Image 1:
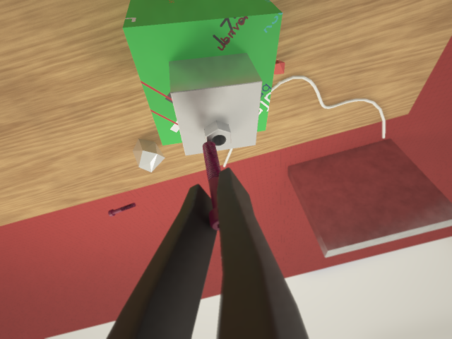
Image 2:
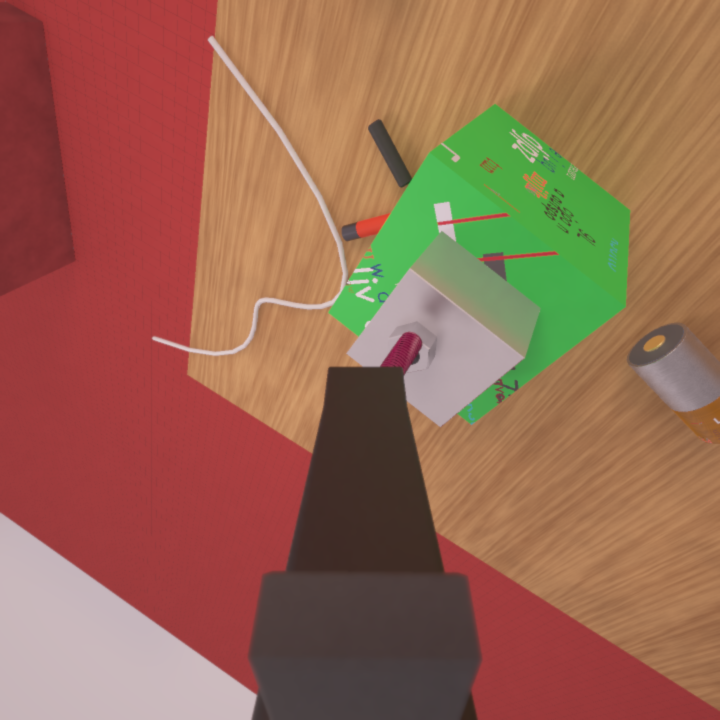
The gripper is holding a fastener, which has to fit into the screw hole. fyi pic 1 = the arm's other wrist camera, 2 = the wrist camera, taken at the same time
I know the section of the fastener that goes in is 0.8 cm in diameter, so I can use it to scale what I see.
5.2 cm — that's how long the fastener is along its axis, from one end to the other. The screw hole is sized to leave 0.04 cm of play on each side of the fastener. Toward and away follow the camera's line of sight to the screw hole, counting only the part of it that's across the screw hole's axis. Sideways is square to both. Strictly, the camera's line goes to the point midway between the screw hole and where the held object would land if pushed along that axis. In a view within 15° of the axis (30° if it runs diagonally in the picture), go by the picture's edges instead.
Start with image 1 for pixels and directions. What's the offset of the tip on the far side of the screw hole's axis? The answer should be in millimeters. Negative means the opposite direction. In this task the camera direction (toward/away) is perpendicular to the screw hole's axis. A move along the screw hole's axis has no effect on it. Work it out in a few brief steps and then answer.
Image 1: tip at (208, 145), screw hole at (218, 140)
Image 2: tip at (411, 341), screw hole at (407, 354)
Let g be the gap along the axis, d the offset away from image 1's camera, and s the offset to the right in image 1
s ≈ -6.5 mm
In image 1 it looks 1.7 mm out along the axis: 0.69 g + 0.72 d + 0.03 s = 1.7
In image 2 it looks -1.2 mm across the axis (right is positive): -1.0 d - 0.03 s = -1.2
Solving: g = 1.3 mm, d = 1.4 mm
Answer: 1.4
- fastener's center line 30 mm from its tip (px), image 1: (216, 186)
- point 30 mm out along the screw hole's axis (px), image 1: (228, 180)
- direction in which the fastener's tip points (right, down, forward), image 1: [-0.18, -0.76, 0.62]
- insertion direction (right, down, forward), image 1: [-0.18, -0.76, 0.62]
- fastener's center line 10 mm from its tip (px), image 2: (400, 357)
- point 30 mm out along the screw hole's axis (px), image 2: (372, 409)
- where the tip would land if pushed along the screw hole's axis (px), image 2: (412, 339)
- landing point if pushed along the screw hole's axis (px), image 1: (208, 144)
